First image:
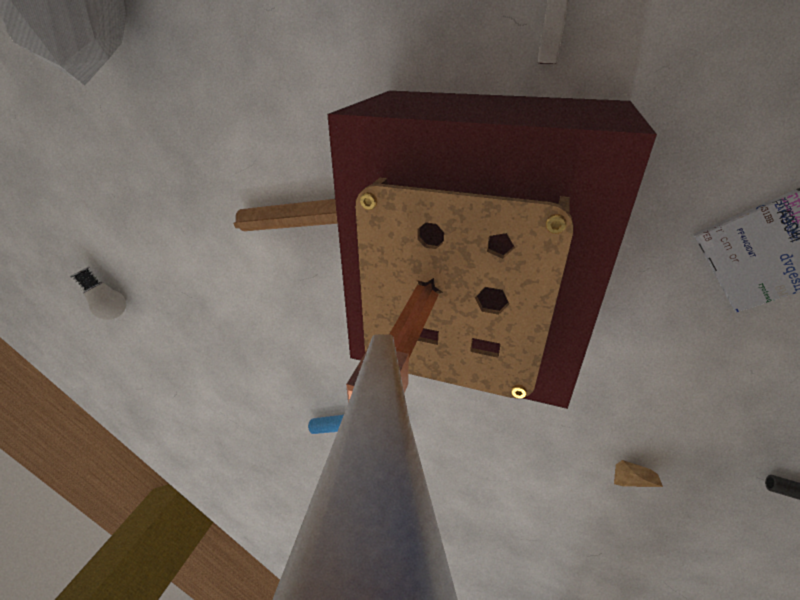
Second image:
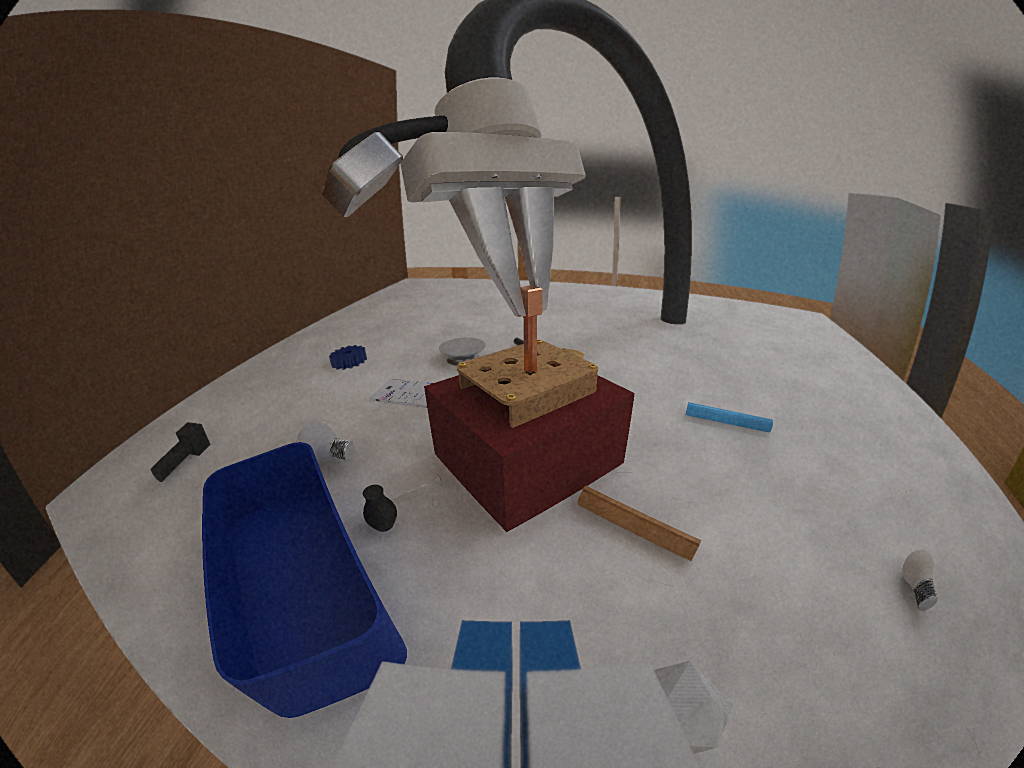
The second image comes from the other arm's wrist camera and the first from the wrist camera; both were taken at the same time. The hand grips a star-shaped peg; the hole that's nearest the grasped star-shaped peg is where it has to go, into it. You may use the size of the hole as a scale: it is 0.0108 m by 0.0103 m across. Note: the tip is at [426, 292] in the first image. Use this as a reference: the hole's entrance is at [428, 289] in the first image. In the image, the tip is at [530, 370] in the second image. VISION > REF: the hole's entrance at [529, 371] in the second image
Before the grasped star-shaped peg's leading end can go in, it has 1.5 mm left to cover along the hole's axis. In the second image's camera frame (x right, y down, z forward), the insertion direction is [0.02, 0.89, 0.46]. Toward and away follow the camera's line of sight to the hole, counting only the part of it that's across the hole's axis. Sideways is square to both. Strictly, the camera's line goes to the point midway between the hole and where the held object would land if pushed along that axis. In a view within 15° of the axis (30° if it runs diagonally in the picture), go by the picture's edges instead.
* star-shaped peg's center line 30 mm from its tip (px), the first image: [402, 340]
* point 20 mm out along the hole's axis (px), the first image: [412, 319]
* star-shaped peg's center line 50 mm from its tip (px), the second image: [529, 301]
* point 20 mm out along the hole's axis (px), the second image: [529, 345]
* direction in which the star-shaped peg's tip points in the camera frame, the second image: [0.02, 0.89, 0.46]
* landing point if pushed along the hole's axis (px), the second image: [530, 371]
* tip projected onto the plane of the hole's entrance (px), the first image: [427, 290]

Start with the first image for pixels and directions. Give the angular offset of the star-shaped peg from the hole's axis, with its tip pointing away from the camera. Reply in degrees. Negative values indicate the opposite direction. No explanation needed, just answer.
0
